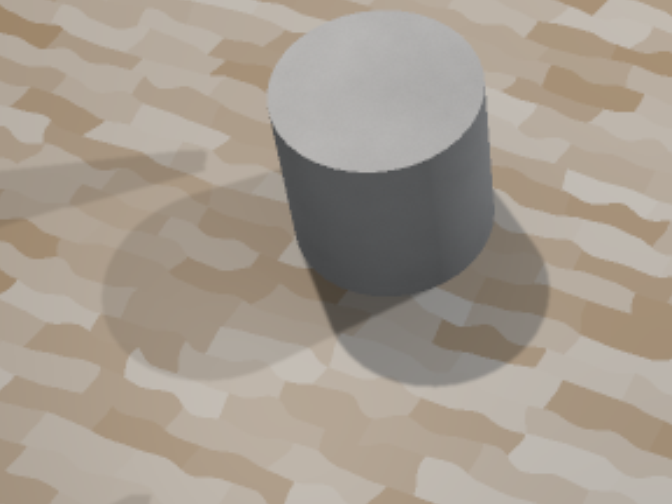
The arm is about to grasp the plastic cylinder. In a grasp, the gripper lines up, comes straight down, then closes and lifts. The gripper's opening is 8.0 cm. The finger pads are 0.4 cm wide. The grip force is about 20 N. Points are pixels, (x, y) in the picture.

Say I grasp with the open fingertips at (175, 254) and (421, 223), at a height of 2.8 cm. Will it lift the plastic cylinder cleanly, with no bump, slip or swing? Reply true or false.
false
